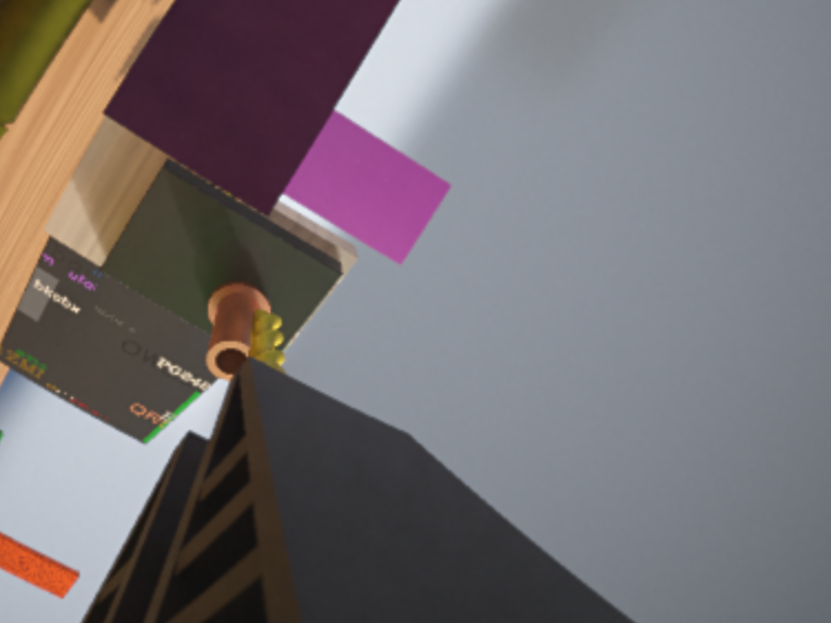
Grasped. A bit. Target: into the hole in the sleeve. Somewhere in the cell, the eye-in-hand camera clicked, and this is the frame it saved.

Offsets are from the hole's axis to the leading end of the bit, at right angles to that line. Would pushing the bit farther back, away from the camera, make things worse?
No

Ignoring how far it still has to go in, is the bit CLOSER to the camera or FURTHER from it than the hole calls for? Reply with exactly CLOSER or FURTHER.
CLOSER

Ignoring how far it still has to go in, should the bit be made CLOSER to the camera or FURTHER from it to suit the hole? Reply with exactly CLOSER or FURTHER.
FURTHER

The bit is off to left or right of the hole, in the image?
Right

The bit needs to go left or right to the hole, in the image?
Left

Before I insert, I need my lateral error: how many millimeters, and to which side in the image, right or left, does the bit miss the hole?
6.0 mm, right

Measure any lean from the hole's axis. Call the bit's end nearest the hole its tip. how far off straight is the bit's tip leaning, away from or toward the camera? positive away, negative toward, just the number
+20.9°
